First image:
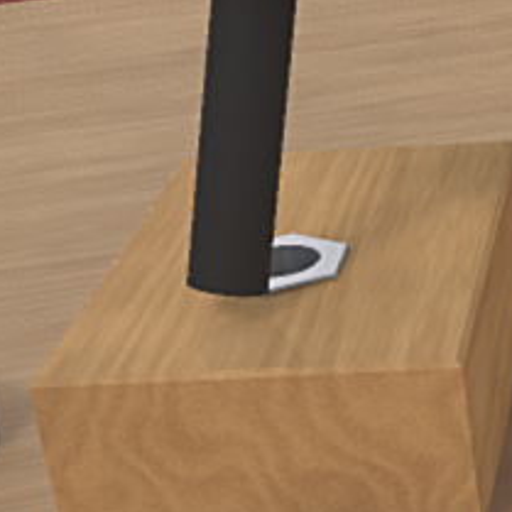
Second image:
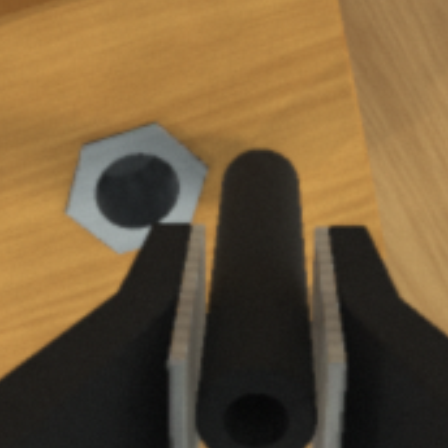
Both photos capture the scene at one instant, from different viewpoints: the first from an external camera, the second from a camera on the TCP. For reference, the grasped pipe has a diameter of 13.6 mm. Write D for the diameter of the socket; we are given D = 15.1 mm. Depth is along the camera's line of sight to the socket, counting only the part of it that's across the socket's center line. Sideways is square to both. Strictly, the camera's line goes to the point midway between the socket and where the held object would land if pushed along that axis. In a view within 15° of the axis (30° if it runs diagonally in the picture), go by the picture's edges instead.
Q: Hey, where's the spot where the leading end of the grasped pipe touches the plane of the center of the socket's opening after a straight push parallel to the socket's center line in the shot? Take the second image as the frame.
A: (254, 174)

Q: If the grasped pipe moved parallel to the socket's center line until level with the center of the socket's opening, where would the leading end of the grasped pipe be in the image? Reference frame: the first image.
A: (231, 310)

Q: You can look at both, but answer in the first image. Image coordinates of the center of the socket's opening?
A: (278, 261)

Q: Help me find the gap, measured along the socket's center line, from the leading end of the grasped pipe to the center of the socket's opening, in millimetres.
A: 4 mm

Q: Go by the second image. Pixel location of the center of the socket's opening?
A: (137, 191)

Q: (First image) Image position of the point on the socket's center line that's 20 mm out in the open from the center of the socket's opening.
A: (261, 155)

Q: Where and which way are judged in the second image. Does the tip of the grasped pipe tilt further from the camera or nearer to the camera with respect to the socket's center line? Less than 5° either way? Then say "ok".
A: further

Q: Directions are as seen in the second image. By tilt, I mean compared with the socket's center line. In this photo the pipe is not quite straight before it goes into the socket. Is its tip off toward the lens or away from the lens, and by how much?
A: Away from the lens, 13°

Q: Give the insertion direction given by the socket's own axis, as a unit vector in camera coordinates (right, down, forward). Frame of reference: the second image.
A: [-0.23, -0.43, 0.87]

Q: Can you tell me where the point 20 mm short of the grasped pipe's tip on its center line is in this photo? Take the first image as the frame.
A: (238, 170)

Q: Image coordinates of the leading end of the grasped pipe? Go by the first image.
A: (227, 287)

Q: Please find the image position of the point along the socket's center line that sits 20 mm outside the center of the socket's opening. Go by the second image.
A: (157, 248)

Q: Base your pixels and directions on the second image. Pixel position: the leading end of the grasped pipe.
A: (260, 185)

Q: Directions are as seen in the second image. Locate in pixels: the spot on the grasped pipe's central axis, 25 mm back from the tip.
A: (259, 239)

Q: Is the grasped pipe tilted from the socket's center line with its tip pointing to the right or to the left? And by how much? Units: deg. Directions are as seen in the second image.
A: right, 11°

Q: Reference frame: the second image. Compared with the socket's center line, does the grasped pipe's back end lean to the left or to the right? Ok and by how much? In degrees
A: left, 11°

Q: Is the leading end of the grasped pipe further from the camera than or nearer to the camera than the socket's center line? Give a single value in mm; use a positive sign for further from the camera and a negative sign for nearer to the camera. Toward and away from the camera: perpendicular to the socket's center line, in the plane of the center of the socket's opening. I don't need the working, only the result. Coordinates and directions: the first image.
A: -19

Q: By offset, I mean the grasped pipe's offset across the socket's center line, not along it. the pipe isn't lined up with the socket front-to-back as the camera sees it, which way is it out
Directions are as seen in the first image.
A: forward, toward the camera

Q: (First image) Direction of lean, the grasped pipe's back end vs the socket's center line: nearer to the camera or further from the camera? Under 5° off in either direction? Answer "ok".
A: further

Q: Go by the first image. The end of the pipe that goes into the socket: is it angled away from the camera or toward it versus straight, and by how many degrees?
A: Toward the camera, 10°
